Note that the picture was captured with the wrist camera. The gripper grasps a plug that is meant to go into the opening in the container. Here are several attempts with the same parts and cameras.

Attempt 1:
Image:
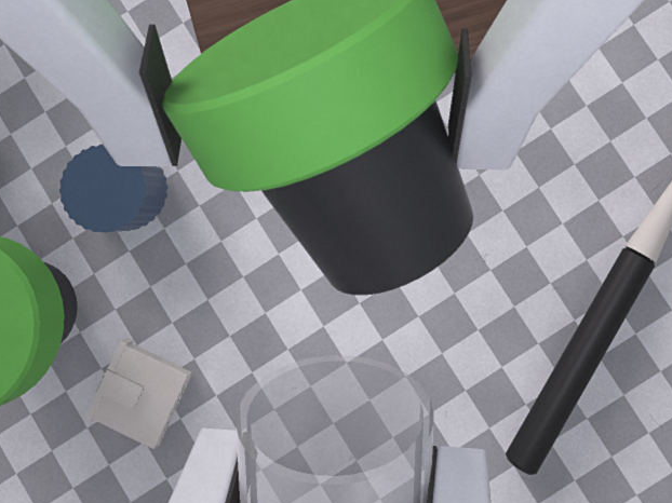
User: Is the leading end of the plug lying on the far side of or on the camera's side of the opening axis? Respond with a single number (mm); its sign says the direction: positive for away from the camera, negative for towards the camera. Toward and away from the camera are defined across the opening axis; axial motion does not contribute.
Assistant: +1.2
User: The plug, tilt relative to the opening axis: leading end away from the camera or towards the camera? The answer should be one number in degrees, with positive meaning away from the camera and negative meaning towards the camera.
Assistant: +4
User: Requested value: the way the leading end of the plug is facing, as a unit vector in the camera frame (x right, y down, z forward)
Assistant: [0.41, 0.83, 0.38]

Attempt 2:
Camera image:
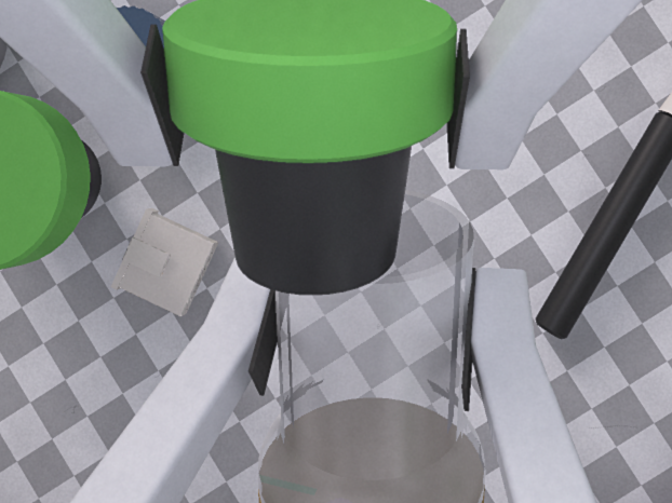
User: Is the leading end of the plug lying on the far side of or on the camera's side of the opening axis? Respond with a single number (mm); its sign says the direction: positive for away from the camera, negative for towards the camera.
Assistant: -7.9
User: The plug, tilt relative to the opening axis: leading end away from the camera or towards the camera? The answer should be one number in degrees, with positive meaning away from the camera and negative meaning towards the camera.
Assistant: +1
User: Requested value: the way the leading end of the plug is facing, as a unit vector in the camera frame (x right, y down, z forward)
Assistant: [-0.02, 0.92, 0.39]

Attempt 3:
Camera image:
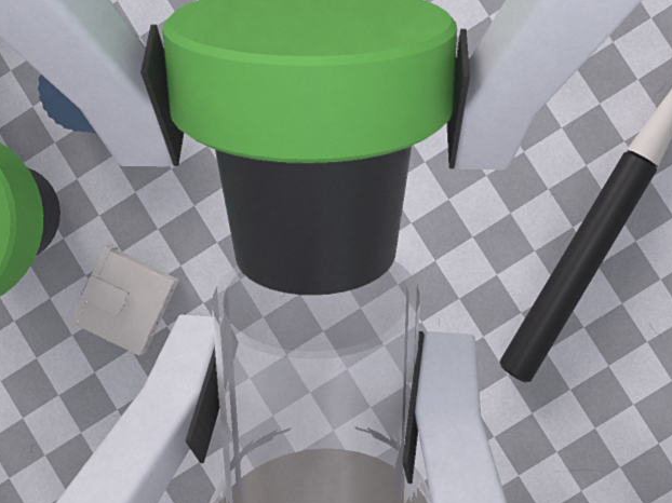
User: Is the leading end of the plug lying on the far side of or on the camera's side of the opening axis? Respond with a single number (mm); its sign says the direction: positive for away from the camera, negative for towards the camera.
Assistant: 0.0
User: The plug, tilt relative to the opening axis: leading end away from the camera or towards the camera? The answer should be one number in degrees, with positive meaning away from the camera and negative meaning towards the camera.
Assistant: 0
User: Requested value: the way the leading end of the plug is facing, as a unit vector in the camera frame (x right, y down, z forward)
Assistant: [-0.02, 0.92, 0.39]

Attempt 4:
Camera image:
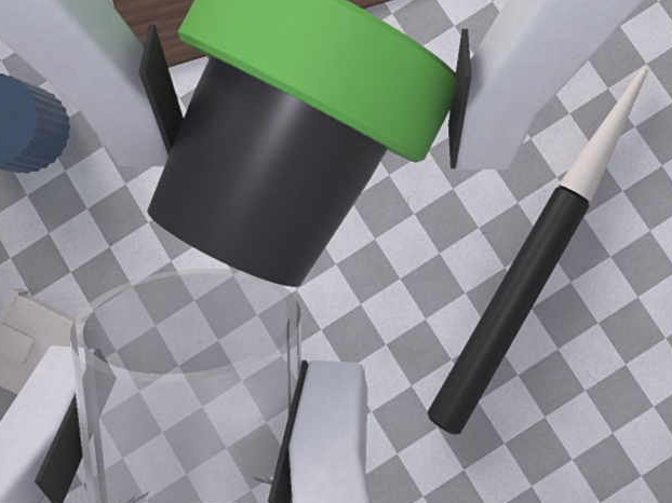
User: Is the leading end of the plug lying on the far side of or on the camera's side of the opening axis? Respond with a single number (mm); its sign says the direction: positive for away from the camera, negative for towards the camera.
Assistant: +1.6
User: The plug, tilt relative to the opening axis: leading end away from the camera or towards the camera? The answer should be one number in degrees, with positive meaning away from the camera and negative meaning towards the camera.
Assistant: -12
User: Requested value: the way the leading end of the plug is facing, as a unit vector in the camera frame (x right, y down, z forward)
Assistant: [-0.46, 0.89, -0.03]

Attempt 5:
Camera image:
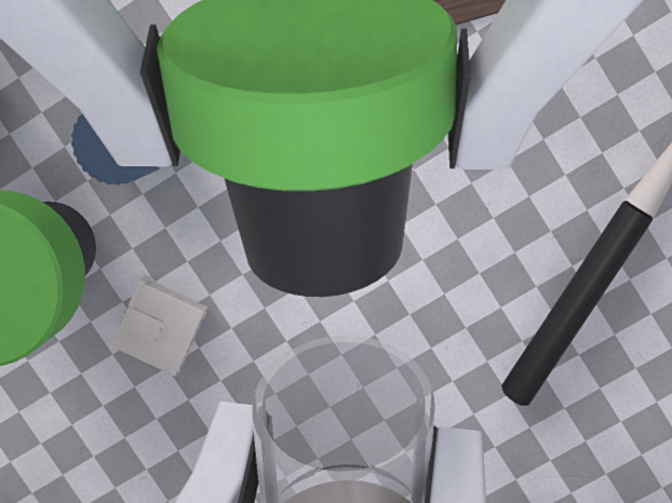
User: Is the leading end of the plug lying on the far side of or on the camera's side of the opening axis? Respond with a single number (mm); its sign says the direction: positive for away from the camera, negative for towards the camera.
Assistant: +1.0
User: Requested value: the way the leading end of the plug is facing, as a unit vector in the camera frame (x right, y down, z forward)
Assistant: [0.02, 0.85, 0.53]

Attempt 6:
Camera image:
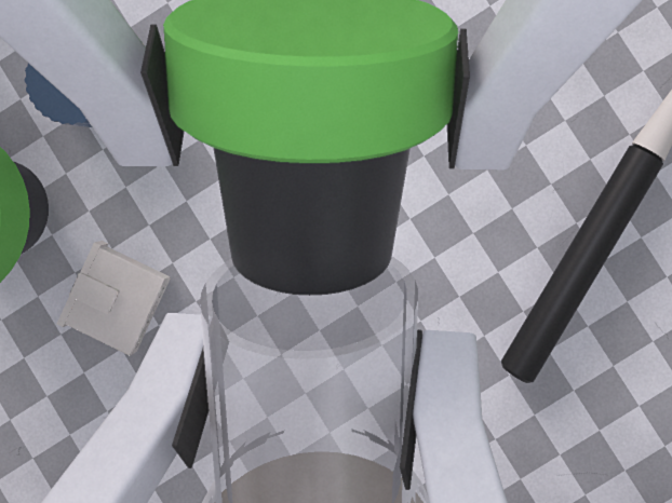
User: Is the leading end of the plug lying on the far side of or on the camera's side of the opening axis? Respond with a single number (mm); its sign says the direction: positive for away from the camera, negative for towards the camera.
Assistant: +5.5
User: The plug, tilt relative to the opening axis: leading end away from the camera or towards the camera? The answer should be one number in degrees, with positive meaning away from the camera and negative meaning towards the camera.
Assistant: 0
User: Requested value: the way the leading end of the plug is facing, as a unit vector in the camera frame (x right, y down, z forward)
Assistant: [-0.04, 0.92, 0.39]

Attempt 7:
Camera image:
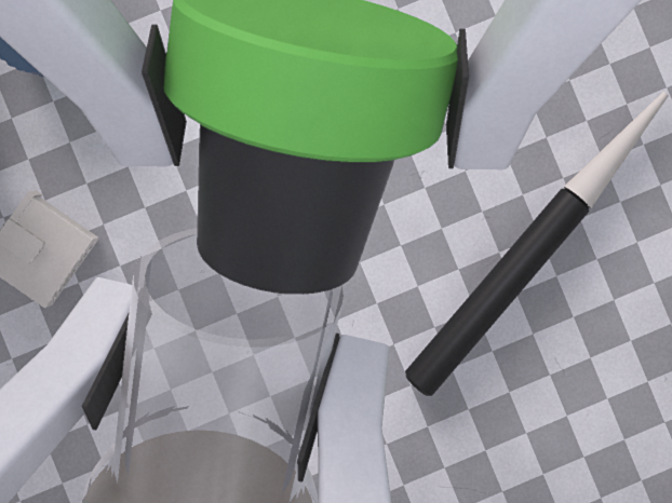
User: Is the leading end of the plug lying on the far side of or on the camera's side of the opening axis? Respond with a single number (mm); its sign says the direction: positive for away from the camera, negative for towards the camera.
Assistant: -1.4
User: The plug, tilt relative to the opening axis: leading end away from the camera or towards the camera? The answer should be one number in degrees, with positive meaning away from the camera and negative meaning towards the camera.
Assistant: -3
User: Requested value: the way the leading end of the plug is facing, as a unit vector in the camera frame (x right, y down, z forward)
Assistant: [-0.21, 0.92, 0.34]

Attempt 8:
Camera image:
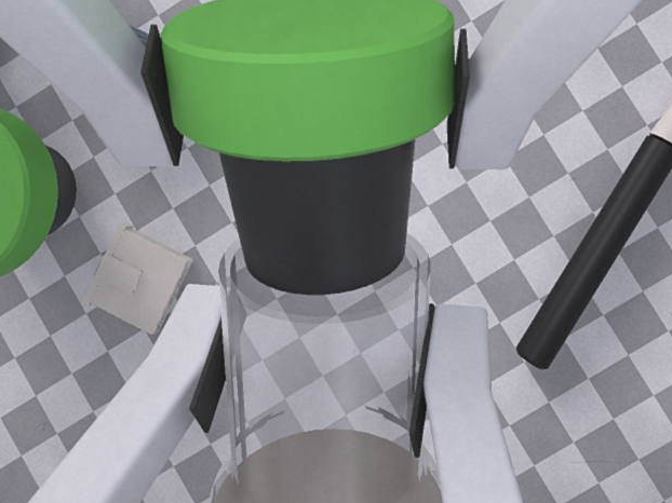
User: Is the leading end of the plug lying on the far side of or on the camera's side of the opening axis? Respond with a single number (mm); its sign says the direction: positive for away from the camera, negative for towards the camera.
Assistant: +0.1
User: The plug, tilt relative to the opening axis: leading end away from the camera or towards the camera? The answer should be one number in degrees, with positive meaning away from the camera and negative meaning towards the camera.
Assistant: 0
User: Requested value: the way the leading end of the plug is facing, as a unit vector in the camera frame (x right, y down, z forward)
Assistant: [0.03, 0.92, 0.38]
